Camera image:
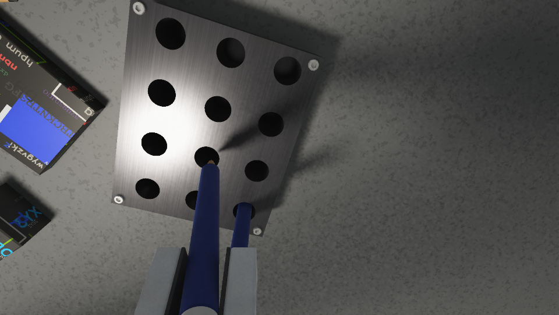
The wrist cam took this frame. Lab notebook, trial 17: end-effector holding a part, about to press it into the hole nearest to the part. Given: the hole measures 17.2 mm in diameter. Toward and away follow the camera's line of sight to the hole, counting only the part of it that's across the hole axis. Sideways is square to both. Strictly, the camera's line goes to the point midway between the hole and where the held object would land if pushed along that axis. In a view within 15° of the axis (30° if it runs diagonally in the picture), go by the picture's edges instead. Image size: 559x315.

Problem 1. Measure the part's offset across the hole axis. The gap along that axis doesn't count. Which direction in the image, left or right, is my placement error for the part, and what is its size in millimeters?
Right, 3 mm
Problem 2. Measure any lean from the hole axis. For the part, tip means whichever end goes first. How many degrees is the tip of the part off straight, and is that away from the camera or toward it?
7°, away from the camera
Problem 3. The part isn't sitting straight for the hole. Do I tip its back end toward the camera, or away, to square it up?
Away
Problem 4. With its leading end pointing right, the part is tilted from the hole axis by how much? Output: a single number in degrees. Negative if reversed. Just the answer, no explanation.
-7
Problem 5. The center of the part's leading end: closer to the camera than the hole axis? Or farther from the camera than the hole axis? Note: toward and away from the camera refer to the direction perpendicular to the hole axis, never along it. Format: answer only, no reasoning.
Closer
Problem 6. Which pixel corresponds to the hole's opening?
[206, 158]
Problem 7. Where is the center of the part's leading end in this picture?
[211, 159]
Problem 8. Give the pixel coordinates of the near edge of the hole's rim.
[211, 147]
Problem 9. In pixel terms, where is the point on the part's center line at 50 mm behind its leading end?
[208, 195]
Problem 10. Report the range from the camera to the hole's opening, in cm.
20.6 cm
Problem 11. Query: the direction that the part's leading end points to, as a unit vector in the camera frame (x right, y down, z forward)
[-0.19, -0.35, 0.92]
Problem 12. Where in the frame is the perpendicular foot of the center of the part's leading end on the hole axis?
[204, 163]
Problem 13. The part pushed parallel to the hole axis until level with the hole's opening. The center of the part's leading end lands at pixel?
[213, 154]
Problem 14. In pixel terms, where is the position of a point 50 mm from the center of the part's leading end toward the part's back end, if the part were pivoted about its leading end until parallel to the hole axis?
[193, 200]
